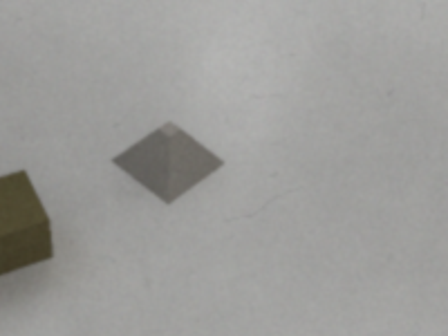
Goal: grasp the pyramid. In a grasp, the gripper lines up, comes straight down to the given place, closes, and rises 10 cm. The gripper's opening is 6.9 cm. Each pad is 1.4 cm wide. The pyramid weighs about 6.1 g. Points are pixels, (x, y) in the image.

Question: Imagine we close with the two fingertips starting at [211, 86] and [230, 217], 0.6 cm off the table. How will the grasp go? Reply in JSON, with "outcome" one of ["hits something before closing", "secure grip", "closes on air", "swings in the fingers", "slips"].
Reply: {"outcome": "slips"}
